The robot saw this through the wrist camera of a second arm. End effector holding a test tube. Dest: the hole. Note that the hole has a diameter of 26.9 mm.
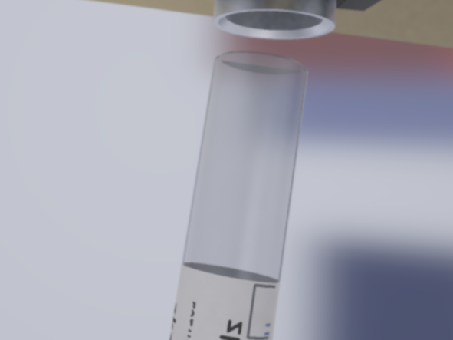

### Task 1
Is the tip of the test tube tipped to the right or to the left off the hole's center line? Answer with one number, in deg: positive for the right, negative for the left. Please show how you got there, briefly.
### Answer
Tip at (260, 63)
50 mm back along its center line: (234, 242)
If it were straight, that would be at (248, 243)
The difference has a component of 13.2 px to the left
At about 3.73 px/mm, that's 13.2 / 3.73 = 3.5 mm
Its tail end leans asin(3.5 / 50) = 4° that way, so its tip points to the right
=> +4

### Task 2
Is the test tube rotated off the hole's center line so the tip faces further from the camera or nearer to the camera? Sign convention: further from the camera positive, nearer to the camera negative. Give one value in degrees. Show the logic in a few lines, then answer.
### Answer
If it were straight, the test tube would be seen about 79° from end-on
It's seen about 75° from end-on
Its tail end leans 79 - 75 = 4° nearer to the camera, so its tip points further from the camera
=> +4

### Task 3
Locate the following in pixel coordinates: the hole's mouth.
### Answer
(272, 25)

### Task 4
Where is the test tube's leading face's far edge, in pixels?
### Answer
(260, 73)

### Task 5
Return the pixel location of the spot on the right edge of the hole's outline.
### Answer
(322, 27)

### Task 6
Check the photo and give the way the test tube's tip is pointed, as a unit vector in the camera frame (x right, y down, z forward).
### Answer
[0.17, -0.97, 0.15]

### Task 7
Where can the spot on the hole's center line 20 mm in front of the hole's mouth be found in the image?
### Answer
(268, 96)

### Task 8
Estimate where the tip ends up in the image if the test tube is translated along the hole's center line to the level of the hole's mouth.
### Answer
(263, 25)
